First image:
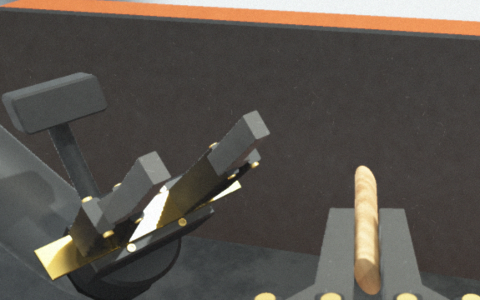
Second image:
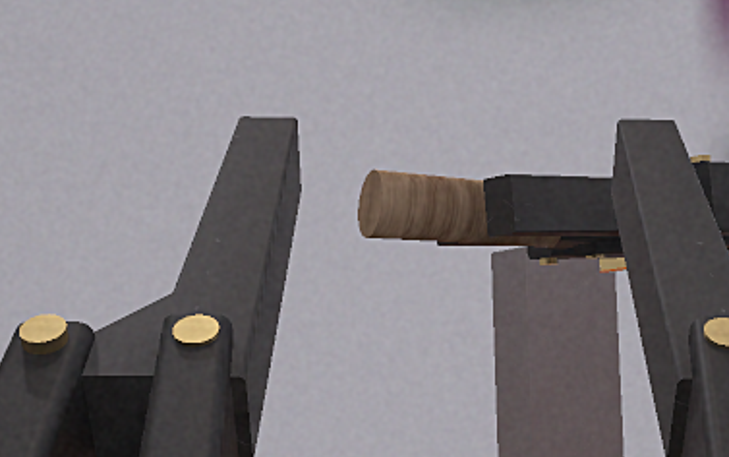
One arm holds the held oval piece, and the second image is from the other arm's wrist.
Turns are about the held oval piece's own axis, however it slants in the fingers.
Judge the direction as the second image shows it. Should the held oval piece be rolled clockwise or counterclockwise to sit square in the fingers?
counterclockwise
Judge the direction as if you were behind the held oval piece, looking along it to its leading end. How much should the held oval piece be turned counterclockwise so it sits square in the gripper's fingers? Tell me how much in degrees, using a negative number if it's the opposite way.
-17
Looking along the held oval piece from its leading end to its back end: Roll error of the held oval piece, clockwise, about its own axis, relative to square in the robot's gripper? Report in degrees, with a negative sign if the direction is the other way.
+17
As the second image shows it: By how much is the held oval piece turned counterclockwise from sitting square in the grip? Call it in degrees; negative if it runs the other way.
-17
